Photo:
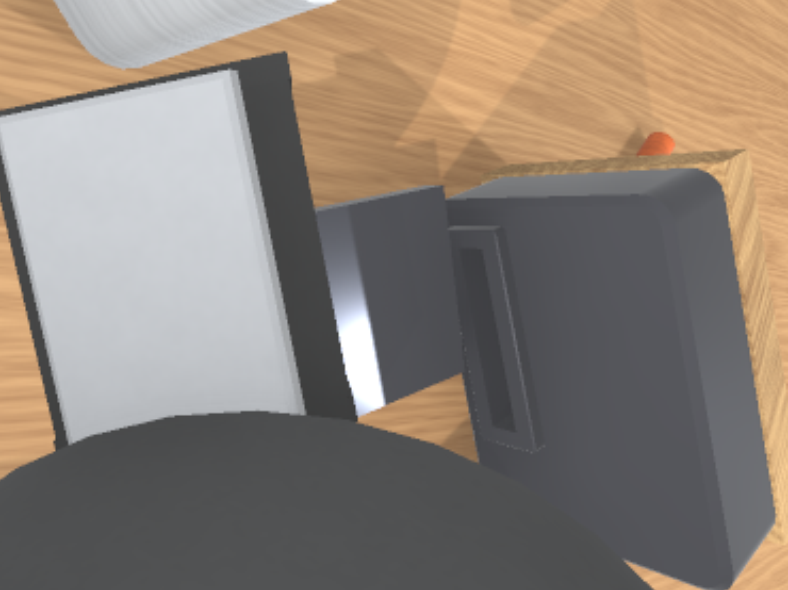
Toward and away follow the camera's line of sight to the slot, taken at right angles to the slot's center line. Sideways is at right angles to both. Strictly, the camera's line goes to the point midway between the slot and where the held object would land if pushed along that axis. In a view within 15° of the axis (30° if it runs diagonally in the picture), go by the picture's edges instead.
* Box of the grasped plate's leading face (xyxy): [425, 184, 465, 371]
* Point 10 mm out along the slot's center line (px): (464,354)
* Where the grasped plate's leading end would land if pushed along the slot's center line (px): (458,271)
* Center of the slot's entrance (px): (487,339)
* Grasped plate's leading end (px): (445,277)
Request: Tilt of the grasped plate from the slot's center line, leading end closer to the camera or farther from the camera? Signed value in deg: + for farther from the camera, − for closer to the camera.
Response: -1
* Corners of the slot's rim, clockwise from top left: (458,247), (481,248), (516,432), (492,426)
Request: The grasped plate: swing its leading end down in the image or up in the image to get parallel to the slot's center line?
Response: Up
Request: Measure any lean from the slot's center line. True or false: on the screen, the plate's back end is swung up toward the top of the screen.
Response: True
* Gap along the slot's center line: 5.5 mm
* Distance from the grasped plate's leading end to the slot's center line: 18.7 mm
